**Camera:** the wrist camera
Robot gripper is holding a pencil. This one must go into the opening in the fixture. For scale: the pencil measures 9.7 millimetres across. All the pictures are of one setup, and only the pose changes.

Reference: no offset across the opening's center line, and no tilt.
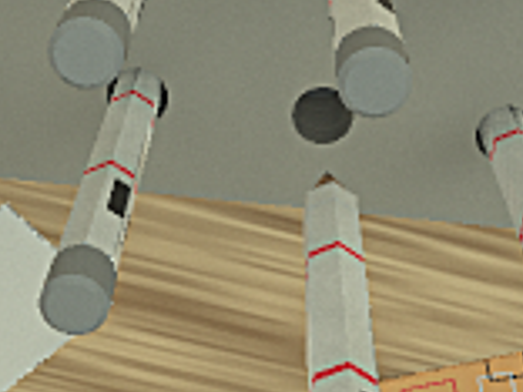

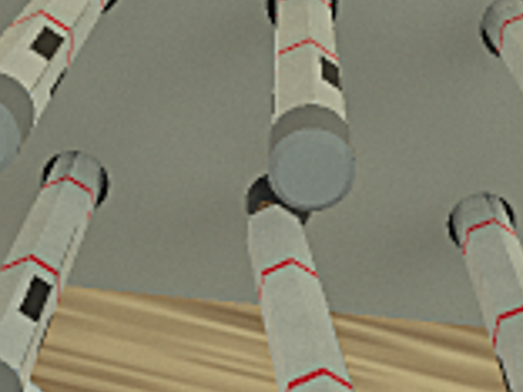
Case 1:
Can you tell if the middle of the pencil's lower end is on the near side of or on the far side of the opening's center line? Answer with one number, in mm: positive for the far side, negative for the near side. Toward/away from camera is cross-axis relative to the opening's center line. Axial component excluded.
-1

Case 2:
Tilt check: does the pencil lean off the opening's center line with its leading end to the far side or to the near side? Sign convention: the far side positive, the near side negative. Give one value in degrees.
-0.3
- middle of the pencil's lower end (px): (265, 200)
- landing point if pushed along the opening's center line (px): (265, 197)

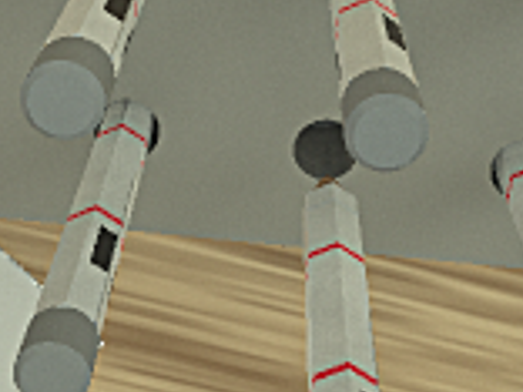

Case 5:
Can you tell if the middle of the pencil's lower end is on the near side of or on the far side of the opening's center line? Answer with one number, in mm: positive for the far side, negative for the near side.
+1

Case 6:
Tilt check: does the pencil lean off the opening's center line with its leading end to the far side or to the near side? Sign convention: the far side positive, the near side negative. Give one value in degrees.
+0.1
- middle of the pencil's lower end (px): (326, 176)
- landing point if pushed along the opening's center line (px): (325, 153)

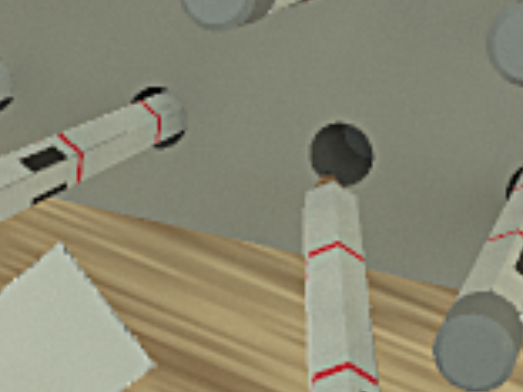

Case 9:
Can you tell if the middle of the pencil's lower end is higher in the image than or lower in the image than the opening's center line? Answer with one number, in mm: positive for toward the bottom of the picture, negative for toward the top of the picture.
+2

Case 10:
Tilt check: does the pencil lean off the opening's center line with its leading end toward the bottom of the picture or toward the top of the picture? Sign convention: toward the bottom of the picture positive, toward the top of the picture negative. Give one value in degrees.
-11.5
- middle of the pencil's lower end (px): (327, 174)
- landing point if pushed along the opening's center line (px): (341, 163)

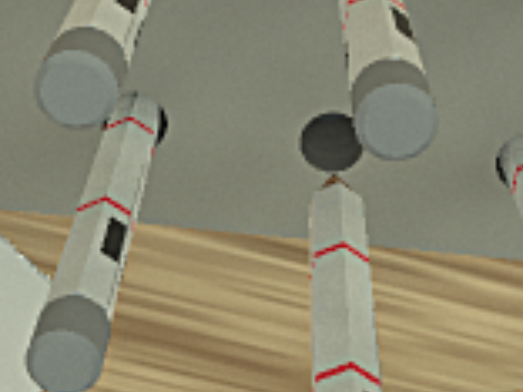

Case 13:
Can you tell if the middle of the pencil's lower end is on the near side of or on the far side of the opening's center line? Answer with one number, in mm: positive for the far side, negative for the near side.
+1

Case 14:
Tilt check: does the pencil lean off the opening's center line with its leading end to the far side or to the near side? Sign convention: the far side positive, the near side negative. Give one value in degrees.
+0.2
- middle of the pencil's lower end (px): (333, 176)
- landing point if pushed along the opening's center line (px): (331, 149)

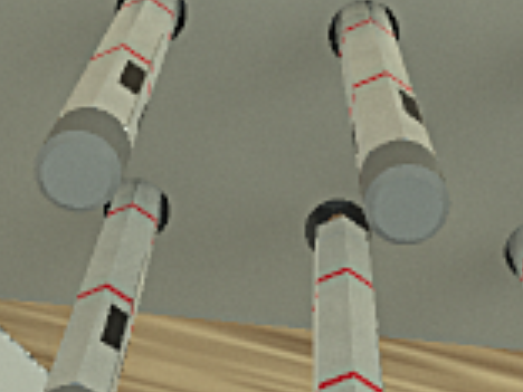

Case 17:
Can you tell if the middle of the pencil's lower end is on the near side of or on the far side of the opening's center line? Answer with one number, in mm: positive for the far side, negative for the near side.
-4

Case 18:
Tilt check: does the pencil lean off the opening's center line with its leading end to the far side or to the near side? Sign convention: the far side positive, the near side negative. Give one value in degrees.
+0.9
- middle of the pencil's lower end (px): (339, 214)
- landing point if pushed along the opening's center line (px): (338, 210)

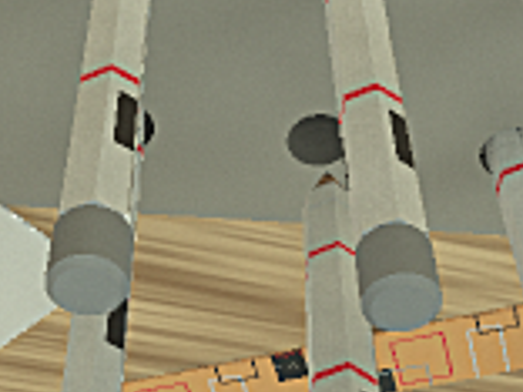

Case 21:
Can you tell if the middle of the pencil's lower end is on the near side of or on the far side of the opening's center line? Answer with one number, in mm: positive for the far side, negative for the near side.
-2

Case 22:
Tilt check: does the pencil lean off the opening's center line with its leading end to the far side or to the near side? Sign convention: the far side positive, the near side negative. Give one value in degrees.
+14.4
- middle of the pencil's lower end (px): (327, 174)
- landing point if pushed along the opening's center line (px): (322, 131)

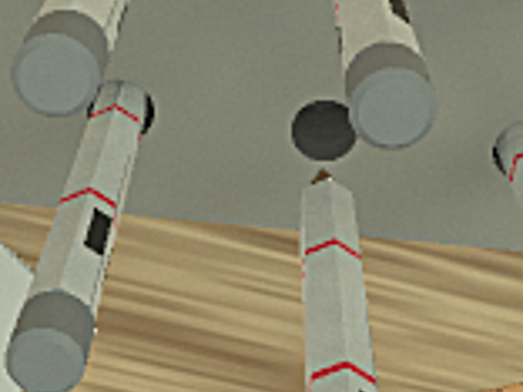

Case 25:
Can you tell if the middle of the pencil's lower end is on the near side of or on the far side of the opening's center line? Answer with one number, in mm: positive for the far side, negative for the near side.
+5

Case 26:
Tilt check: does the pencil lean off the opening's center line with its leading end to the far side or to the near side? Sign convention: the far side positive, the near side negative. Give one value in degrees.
0.0
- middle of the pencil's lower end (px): (322, 171)
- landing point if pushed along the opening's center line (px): (321, 156)
